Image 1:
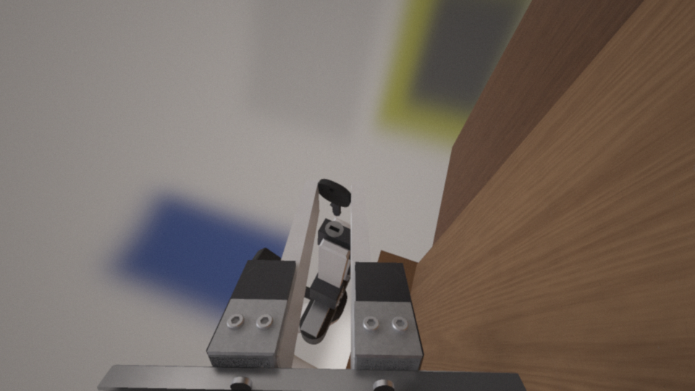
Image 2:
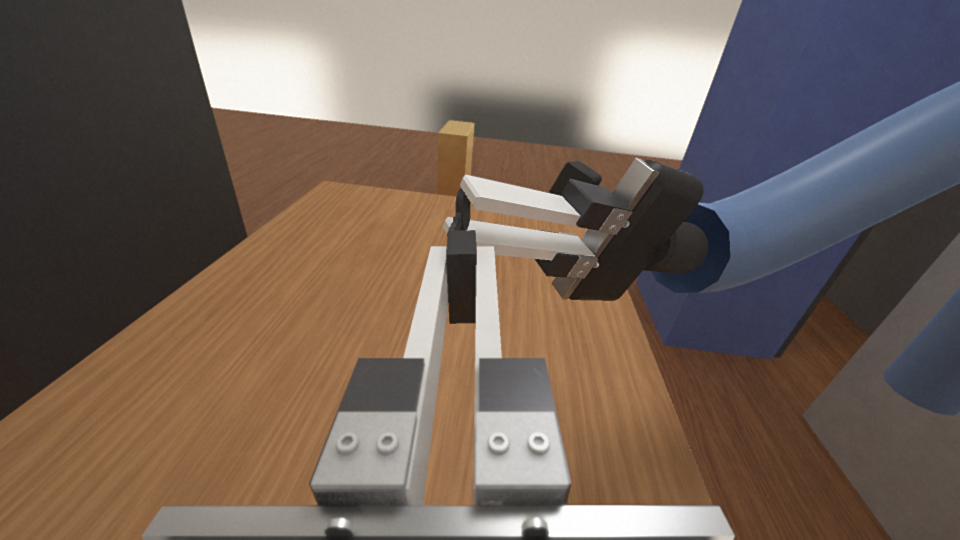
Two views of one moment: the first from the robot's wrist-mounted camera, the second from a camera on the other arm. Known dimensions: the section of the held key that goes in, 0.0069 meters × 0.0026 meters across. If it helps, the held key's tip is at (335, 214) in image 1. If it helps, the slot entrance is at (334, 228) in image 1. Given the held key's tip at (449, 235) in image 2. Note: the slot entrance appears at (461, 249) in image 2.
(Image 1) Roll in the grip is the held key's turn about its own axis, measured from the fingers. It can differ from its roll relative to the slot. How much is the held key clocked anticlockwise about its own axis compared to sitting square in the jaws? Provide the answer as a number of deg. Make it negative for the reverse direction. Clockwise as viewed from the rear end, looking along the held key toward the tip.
-26

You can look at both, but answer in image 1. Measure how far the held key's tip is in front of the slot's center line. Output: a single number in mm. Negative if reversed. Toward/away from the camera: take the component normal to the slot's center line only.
-5.7

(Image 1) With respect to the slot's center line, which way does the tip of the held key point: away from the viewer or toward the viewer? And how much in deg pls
10 degrees away

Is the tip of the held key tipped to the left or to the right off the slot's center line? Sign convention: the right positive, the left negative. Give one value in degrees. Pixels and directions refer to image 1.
5

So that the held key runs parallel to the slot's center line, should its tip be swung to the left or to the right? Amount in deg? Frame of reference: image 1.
5 degrees left
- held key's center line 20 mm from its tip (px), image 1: (335, 201)
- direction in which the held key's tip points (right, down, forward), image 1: [-0.01, 0.45, 0.90]
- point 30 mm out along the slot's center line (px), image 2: (461, 222)
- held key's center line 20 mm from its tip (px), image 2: (458, 218)
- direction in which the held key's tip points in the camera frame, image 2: [-0.16, 0.52, -0.84]
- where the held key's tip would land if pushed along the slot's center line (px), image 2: (448, 245)
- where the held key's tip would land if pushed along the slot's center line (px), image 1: (334, 221)

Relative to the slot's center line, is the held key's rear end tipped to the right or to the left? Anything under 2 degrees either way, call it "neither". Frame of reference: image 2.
right
